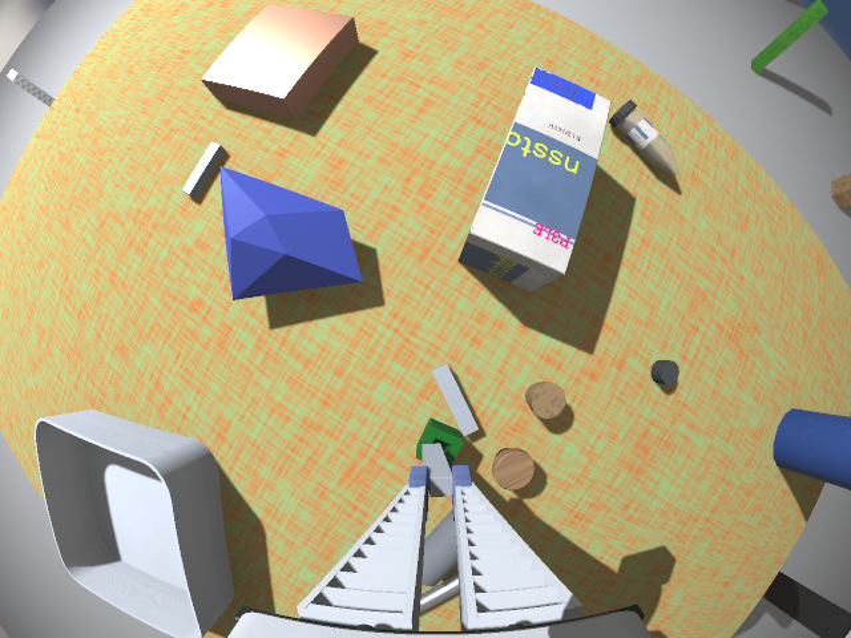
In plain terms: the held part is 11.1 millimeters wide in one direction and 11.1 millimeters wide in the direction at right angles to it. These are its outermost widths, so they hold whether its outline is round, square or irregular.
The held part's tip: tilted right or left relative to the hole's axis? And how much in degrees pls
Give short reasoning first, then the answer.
Tip at (431, 451)
30 mm back along its center line: (437, 471)
If it were straight, that would be at (432, 467)
The difference has a component of 4.5 px right
At about 1.86 px/mm, that's 4.5 / 1.86 = 2.4 mm
Its rear end leans asin(2.4 / 30) = 5° that way, so its tip points left
Final answer: left, 5°

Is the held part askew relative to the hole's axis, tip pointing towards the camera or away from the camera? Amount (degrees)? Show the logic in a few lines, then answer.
Tip at (431, 451)
30 mm back along its center line: (437, 471)
If it were straight, that would be at (432, 467)
The difference has a component of 4.5 px away from the camera
At about 1.69 px/mm, that's 4.5 / 1.69 = 2.7 mm
Its rear end leans asin(2.7 / 30) = 5° that way, so its tip points towards the camera
Final answer: towards, 5°

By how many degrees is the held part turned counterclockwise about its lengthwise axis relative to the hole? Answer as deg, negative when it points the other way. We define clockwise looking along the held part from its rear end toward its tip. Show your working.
Across its tip, its midline runs from (422, 452) to (440, 451)
Matched to the hole, that would run from (423, 448) to (439, 455)
So it's rolled about 25° counterclockwise
Final answer: 25

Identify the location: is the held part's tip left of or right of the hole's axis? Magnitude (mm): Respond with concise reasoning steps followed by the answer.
Tip at (431, 451), hole at (439, 449)
Gap along the axis ≈ 3.5 mm
Pushed straight in, it lands at (431, 450)
Its miss has a component of 8.6 px left
Scale that way ≈ 1.6 px/mm
Offset = 8.6 / 1.6 = 5.4 mm
Final answer: left, 5.4 mm

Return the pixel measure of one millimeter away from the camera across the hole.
1.5

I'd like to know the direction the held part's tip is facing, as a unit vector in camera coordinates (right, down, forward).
[-0.09, -0.01, 1.00]
